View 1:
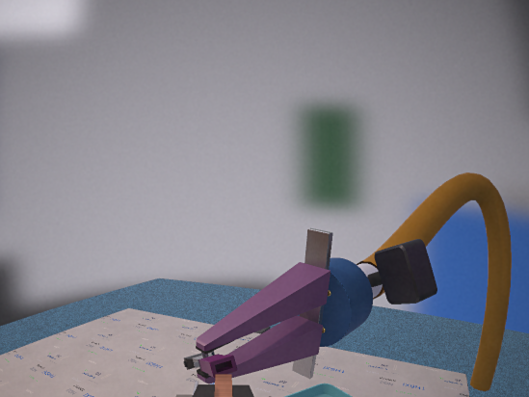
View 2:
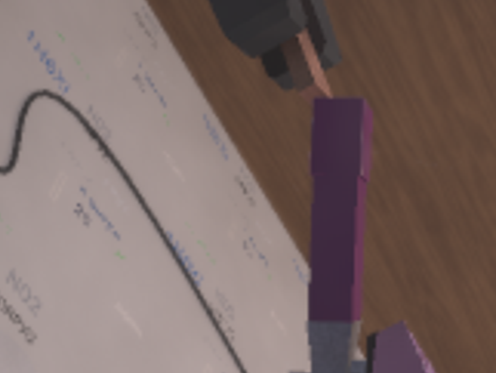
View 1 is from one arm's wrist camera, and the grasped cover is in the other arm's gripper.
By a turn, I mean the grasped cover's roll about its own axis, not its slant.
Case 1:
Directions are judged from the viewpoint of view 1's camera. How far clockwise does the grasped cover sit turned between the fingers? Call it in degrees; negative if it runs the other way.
-9

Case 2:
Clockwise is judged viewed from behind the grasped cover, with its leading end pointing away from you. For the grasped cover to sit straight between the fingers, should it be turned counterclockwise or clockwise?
Counterclockwise
